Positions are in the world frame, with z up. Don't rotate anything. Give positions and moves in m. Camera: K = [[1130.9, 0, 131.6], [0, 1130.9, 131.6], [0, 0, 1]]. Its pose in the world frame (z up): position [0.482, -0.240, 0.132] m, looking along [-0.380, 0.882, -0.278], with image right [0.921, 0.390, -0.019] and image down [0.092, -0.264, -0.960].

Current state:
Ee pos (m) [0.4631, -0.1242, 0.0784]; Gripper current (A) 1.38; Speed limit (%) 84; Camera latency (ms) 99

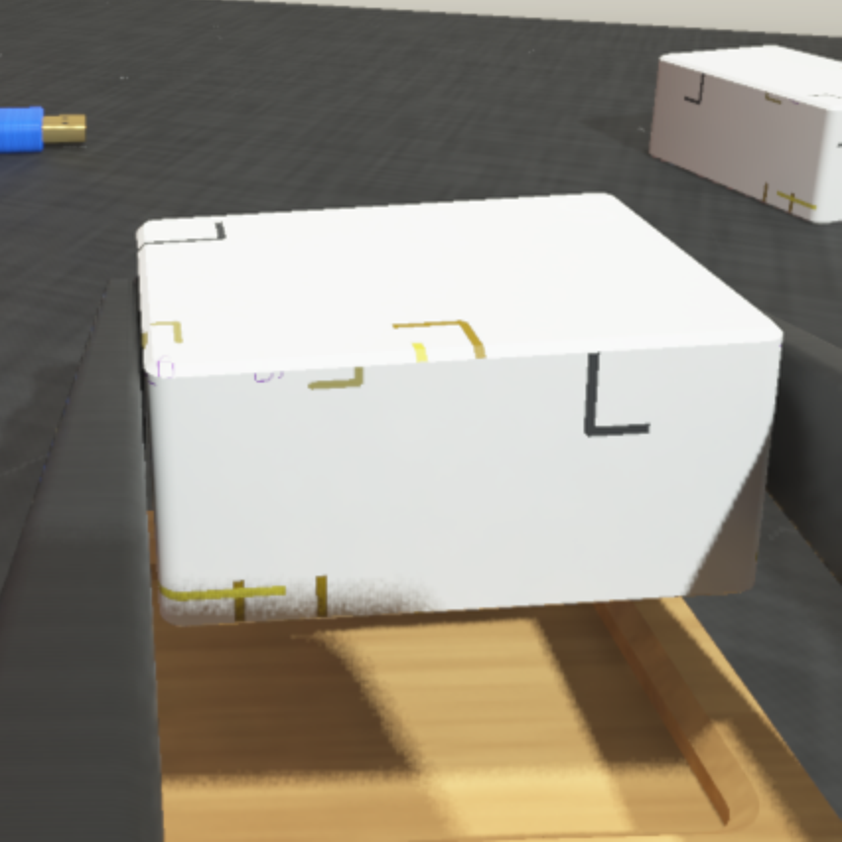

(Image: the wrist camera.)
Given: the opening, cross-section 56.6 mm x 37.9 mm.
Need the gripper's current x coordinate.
0.4631 m
